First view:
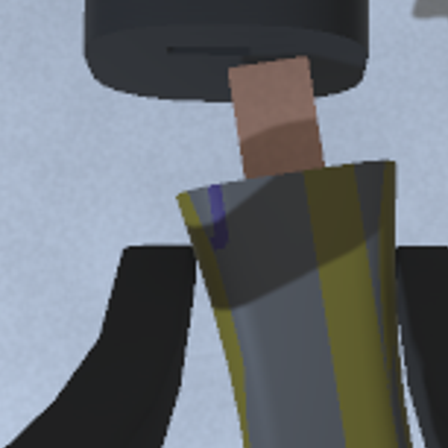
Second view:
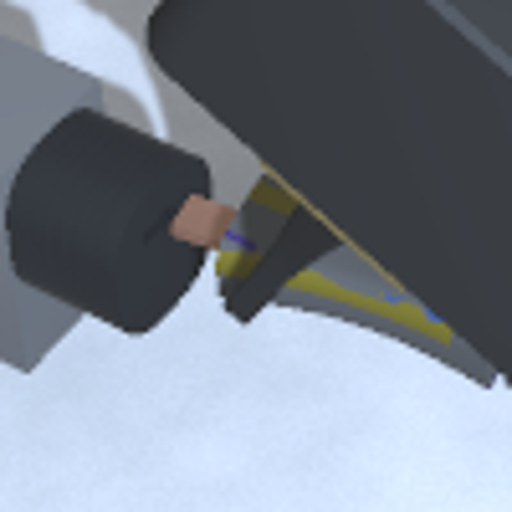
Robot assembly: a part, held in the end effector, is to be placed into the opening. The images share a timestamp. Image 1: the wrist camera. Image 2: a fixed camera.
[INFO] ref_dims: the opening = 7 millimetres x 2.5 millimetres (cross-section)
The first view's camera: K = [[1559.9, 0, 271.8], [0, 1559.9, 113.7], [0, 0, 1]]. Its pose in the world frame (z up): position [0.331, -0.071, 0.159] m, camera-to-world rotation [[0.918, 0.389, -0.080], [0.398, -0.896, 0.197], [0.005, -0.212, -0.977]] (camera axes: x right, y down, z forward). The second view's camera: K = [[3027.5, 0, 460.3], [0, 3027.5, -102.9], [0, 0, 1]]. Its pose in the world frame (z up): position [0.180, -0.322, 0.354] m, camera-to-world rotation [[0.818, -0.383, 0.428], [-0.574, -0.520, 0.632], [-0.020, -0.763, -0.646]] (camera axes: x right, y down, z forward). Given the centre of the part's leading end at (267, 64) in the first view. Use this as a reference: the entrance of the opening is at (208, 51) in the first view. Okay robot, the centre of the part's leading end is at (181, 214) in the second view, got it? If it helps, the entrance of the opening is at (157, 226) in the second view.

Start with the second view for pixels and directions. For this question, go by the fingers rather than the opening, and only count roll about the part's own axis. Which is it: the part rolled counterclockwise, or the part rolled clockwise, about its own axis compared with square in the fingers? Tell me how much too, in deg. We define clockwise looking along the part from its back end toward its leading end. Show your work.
Across its leading end, its midline runs from (171, 230) to (191, 198)
Square in the fingers, that would run from (171, 230) to (191, 198)
So it's rolled about 0°
=> 0°
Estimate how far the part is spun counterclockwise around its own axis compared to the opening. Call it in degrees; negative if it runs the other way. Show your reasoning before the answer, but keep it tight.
Across its leading end, its midline runs from (171, 230) to (191, 198)
Matched to the opening, that would run from (171, 230) to (191, 199)
So it's rolled about 1° counterclockwise
=> 1
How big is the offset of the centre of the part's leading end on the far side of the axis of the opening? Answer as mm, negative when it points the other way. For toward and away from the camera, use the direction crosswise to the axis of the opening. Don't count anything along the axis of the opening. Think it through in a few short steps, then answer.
The second view: leading end at (181, 214), opening at (157, 226)
The first view: leading end at (267, 64), opening at (208, 51)
Let g be the gap along the axis, d the offset away from the second view's camera, and s the offset downward in the second view
s ≈ -3.0 mm
In the second view it looks 2.5 mm out along the axis: 0.89 g + 0.46 d = 2.5
In the first view it looks 4.9 mm across the axis (right is positive): 0.62 d - 0.78 s = 4.9
Solving: g = 0.7 mm, d = 4.1 mm
=> 4.1
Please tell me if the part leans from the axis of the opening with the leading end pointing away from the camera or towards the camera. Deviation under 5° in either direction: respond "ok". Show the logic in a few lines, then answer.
If it were straight, the part would be seen about 63° from end-on
It's seen about 71° from end-on
Its back end leans 71 - 63 = 8° away from the camera, so its leading end points towards the camera
=> Towards
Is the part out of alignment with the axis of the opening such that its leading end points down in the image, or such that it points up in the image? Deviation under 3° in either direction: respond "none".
Down
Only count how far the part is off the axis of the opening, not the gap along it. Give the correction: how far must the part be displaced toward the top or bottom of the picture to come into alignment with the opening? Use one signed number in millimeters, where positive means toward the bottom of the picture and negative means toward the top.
+3.0 mm
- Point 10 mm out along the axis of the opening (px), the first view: (206, 169)
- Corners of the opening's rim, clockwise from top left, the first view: (165, 46), (250, 47), (250, 55), (167, 54)
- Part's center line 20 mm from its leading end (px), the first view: (304, 301)
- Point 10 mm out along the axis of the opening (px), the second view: (213, 251)
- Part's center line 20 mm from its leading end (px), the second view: (305, 256)
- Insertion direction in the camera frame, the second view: [-0.85, -0.33, 0.41]
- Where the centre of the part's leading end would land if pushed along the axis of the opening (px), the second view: (177, 212)
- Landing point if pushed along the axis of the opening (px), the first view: (267, 56)
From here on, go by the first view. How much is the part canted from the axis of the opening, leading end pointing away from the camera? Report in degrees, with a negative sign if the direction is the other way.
-3
